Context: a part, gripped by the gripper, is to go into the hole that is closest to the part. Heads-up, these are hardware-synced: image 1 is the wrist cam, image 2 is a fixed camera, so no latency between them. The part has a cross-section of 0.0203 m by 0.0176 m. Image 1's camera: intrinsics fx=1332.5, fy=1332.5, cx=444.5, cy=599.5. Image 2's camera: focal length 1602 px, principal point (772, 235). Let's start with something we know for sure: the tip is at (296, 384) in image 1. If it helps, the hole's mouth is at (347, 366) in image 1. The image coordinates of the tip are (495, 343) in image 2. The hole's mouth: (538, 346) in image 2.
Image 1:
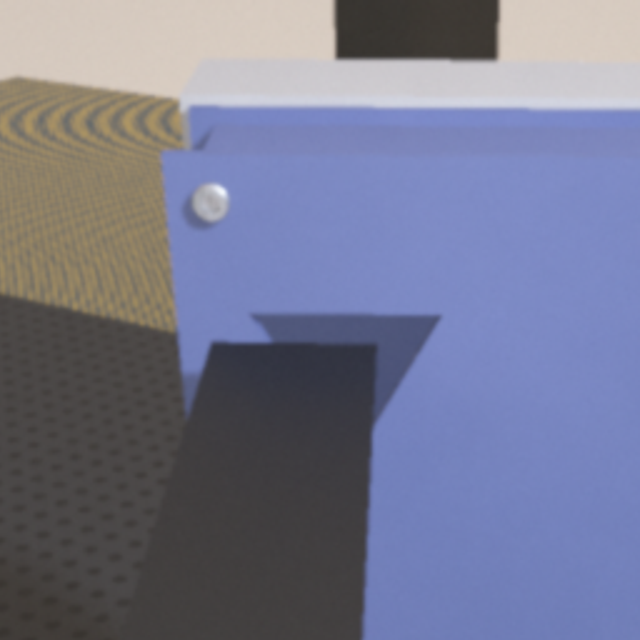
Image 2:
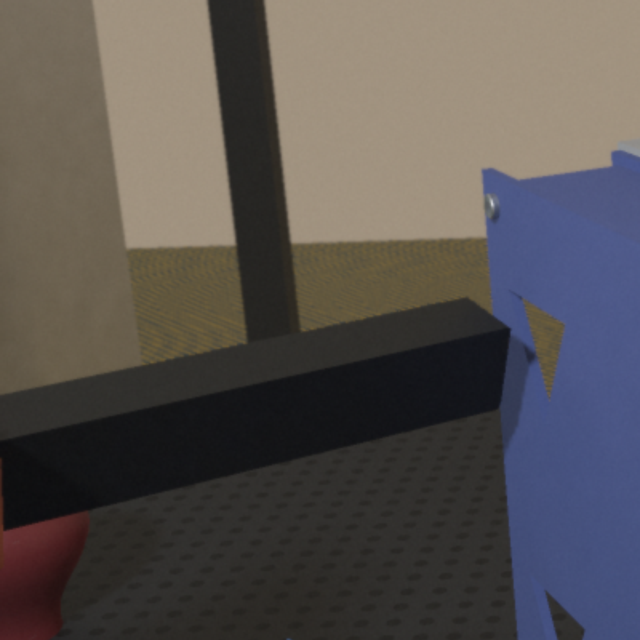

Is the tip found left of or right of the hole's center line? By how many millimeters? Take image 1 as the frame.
Left, 6.2 mm
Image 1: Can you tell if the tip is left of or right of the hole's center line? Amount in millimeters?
Left, 6.2 mm
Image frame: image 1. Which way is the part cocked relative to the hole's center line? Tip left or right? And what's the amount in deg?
0°
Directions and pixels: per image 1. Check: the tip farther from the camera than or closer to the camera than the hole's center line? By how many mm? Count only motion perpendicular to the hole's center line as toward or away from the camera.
Farther, 1.0 mm
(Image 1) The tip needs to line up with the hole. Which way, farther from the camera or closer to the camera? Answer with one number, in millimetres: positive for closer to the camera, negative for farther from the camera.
+1.0
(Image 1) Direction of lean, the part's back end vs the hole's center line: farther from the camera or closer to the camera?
Farther
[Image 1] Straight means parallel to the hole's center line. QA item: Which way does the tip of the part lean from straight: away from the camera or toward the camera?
The tip leans 2° toward the camera.
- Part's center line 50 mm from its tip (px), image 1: (259, 609)
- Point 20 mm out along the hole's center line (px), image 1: (342, 432)
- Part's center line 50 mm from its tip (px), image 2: (188, 413)
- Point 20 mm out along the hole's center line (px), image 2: (423, 369)
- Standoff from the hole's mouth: 5.4 mm
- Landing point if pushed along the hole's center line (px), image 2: (524, 337)
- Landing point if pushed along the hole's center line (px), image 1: (299, 368)
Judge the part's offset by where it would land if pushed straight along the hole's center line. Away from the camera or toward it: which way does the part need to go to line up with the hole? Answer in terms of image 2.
toward
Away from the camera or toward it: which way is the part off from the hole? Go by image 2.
away
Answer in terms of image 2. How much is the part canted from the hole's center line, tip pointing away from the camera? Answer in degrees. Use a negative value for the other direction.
-1
